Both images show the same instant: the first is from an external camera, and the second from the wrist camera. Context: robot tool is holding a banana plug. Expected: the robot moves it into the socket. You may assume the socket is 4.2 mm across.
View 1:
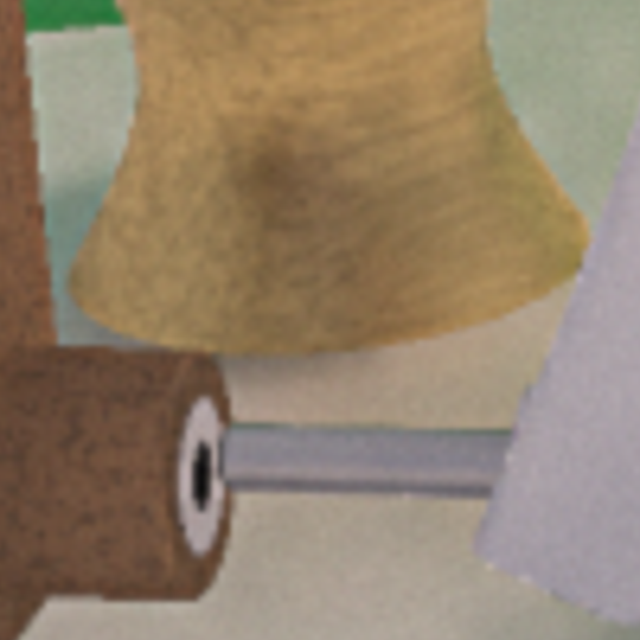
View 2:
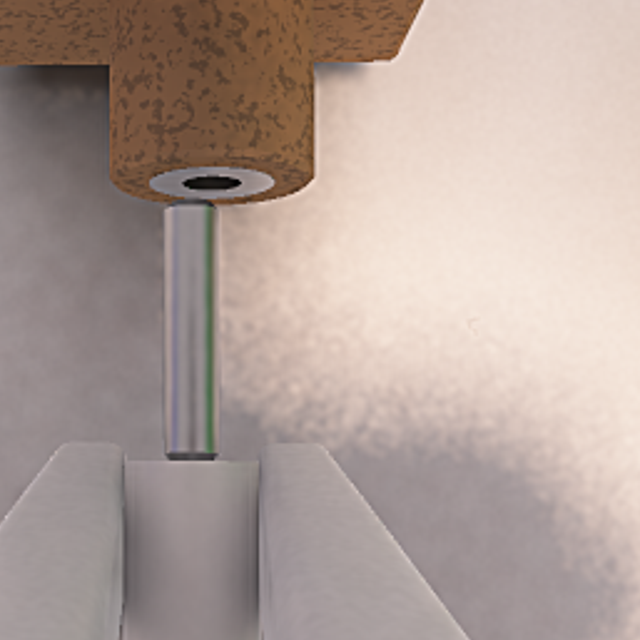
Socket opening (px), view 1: (201, 476)
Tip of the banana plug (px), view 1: (223, 456)
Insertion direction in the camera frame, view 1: [-0.94, -0.05, 0.34]
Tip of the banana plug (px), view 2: (191, 202)
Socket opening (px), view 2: (211, 183)
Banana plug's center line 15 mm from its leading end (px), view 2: (191, 418)
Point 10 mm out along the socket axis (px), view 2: (212, 322)
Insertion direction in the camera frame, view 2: [0.00, -1.00, 0.07]
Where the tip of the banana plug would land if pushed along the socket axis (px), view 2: (191, 176)
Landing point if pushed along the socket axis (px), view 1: (192, 456)
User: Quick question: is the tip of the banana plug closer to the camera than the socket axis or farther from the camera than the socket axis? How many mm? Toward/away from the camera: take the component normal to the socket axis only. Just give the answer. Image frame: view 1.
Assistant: 2 mm closer
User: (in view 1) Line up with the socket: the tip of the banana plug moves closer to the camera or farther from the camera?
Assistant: Farther
